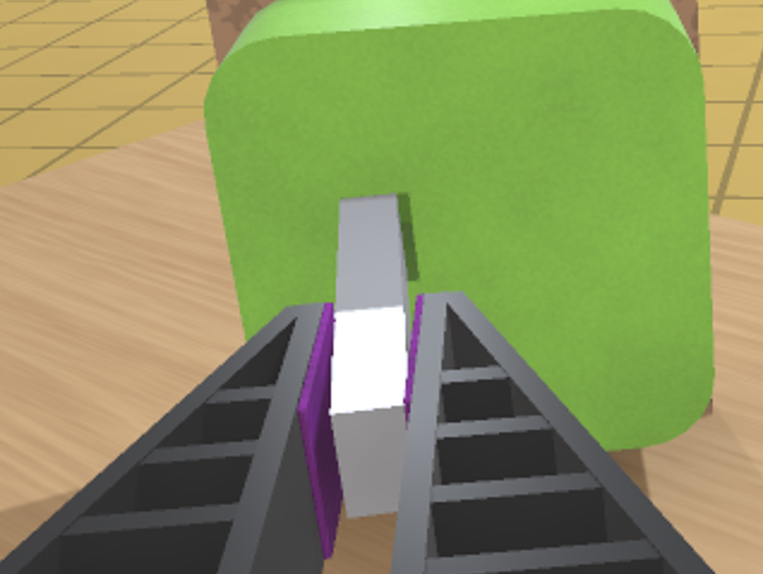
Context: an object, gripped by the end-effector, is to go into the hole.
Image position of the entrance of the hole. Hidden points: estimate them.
[381, 240]

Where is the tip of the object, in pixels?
[373, 236]

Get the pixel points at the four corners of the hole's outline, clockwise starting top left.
[342, 199], [407, 193], [419, 280], [355, 286]

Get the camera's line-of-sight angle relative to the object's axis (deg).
20.5

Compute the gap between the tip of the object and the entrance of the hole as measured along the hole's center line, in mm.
7

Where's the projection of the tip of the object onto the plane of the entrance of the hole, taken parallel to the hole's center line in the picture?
[377, 219]

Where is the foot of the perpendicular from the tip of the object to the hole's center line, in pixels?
[377, 258]

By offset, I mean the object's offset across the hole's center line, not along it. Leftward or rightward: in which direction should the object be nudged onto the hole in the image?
Rightward

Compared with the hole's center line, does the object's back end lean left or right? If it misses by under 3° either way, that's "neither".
right

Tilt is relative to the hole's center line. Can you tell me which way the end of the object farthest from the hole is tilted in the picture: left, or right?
Right

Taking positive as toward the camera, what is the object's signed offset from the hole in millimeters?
+3 mm

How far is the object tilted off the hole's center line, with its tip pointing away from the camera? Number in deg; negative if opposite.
+2.2
